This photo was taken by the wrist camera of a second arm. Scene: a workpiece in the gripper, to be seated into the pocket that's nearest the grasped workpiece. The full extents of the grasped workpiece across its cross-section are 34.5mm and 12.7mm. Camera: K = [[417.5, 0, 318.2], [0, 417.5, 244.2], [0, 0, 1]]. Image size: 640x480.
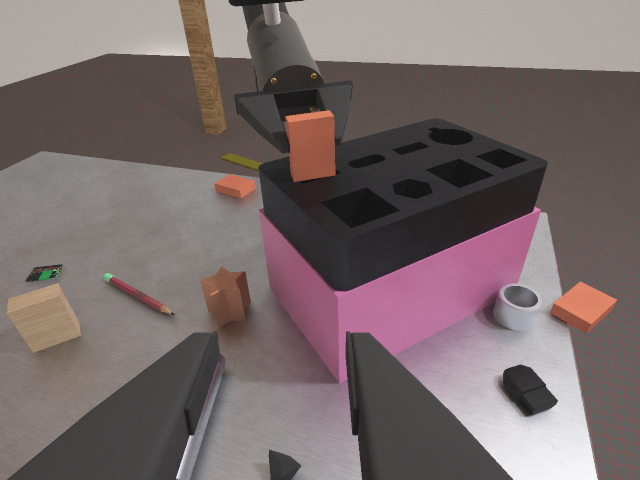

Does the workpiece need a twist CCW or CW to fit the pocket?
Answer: It needs a 16° twist CCW.
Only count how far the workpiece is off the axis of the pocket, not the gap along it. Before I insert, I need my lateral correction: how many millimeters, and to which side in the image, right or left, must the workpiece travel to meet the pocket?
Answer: 4 mm, right
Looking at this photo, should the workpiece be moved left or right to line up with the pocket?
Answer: It should be moved right.
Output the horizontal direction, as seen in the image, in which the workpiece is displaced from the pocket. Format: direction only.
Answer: left
